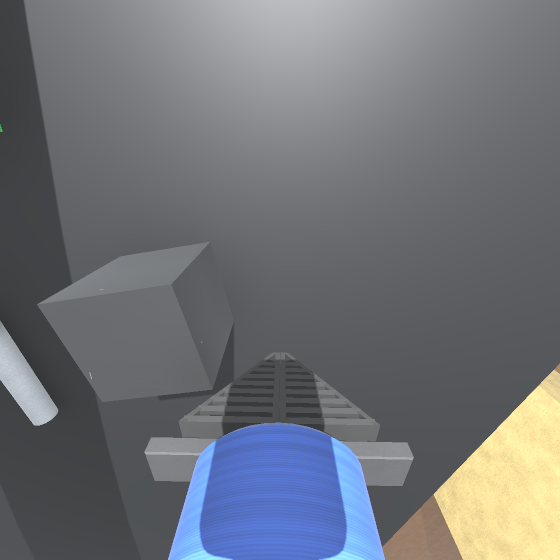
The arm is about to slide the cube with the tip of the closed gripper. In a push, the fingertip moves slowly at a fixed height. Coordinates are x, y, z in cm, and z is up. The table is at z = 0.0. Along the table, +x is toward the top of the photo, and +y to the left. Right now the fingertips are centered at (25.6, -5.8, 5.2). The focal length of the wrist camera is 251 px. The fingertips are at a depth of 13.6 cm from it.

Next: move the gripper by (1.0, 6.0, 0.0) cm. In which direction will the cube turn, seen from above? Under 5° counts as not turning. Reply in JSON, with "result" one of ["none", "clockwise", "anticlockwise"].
{"result": "clockwise"}

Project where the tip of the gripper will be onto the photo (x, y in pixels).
(166, 348)
